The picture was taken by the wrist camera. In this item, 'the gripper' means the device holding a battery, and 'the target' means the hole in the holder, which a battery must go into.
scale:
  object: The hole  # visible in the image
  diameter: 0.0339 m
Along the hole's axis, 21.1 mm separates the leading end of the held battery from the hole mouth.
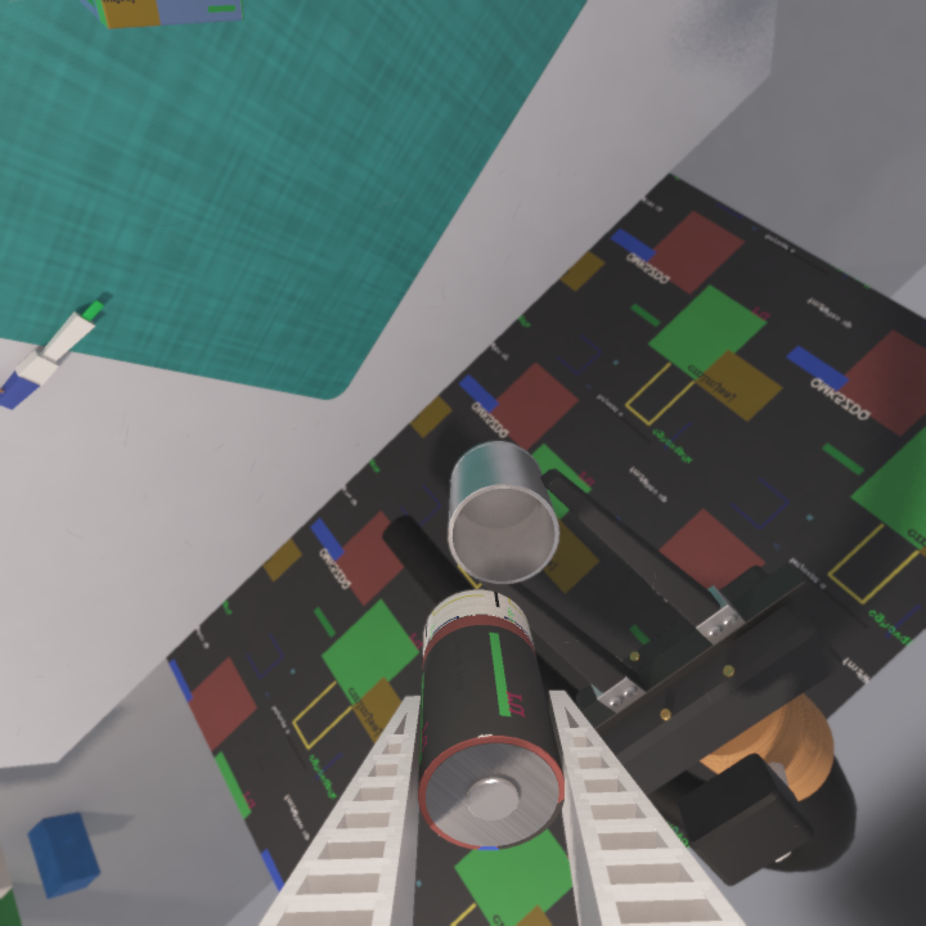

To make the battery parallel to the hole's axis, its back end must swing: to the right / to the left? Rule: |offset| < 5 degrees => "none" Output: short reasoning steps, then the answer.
Leading end at (476, 635)
50 mm back along its center line: (488, 758)
If it were straight, that would be at (480, 759)
The difference has a component of 8.1 px to the right
At about 4.2 px/mm, that's 8.1 / 4.2 = 1.9 mm
Its back end leans asin(1.9 / 50) = 2° that way, so its leading end points to the left
Answer: none

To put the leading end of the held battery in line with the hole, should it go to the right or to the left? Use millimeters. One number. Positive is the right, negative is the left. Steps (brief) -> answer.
Leading end at (476, 635), hole at (503, 536)
Gap along the axis ≈ 21.1 mm
Pushed straight in, it lands at (475, 599)
Its miss has a component of 32.6 px to the left
Scale that way ≈ 2.97 px/mm
Offset = 32.6 / 2.97 = 11.0 mm
Answer: 11.0

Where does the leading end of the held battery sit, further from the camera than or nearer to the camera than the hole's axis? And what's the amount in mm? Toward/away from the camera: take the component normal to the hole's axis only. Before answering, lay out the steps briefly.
Leading end at (476, 635), hole at (503, 536)
Gap along the axis ≈ 21.1 mm
Pushed straight in, it lands at (475, 599)
Its miss has a component of 61.1 px further from the camera
Scale that way ≈ 2.64 px/mm
Offset = 61.1 / 2.64 = 23.1 mm
Answer: further, 23.1 mm

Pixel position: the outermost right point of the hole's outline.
(554, 532)

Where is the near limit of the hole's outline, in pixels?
(500, 488)

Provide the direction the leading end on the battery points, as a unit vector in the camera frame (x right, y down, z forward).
[-0.04, -0.33, 0.94]
